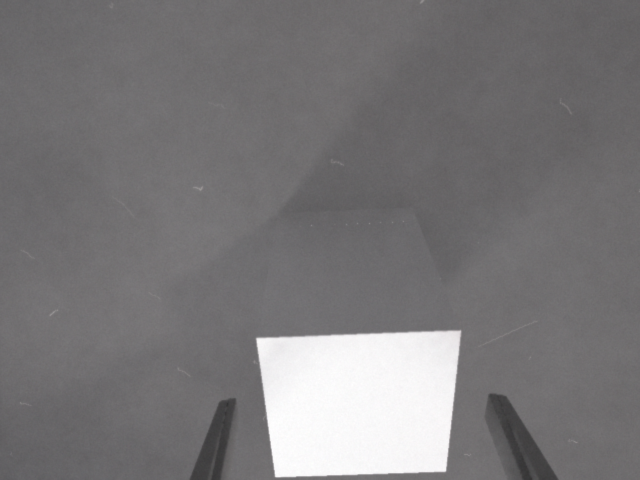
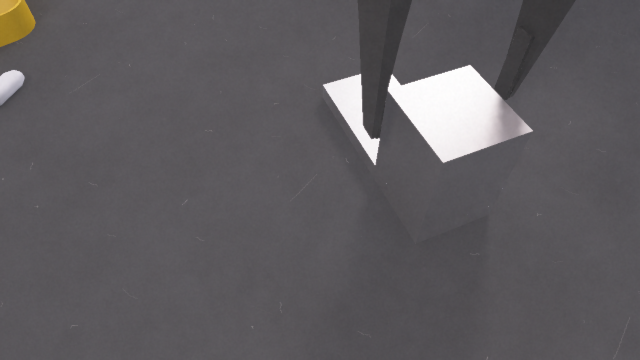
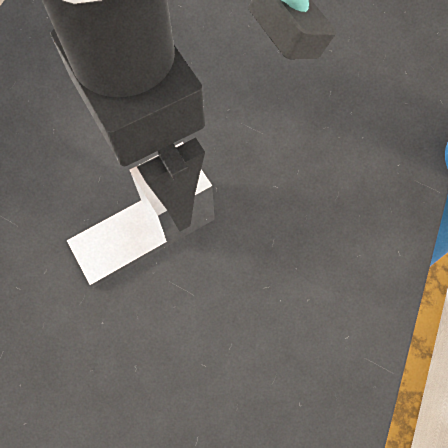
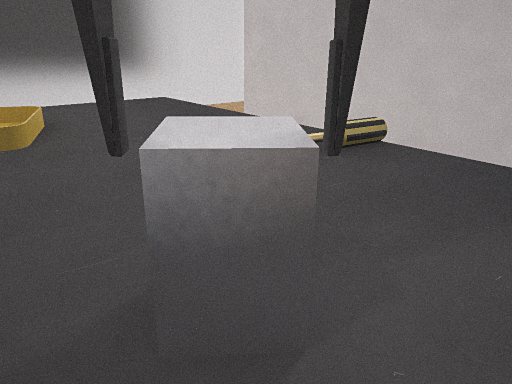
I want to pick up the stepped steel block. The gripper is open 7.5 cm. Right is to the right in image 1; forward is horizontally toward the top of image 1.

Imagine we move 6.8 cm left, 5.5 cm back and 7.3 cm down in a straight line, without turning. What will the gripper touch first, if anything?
The stepped steel block
